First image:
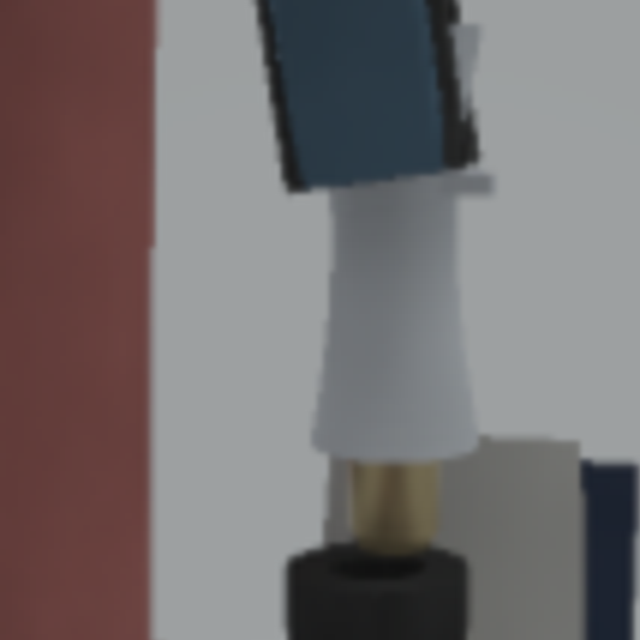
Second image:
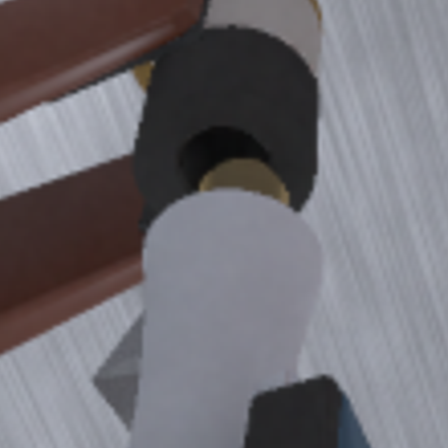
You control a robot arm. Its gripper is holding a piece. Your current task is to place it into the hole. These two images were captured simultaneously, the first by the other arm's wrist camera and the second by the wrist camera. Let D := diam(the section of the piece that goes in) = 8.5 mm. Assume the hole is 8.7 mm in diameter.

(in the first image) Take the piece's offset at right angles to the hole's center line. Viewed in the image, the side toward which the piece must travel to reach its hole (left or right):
Left
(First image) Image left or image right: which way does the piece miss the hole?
Image right
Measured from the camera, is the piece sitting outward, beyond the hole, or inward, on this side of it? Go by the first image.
Outward
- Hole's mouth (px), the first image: [376, 565]
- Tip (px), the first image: [395, 544]
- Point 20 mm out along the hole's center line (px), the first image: [376, 357]
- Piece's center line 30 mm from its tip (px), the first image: [394, 230]
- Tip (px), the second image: [244, 186]
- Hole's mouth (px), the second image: [224, 167]
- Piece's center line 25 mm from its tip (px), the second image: [213, 396]
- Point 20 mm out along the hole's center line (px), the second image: [204, 322]
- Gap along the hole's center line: 2 mm
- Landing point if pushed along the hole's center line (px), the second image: [245, 175]
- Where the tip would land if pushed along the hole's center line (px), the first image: [395, 561]
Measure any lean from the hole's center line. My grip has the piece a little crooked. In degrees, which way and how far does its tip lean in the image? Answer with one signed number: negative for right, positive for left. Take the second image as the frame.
-1.5°
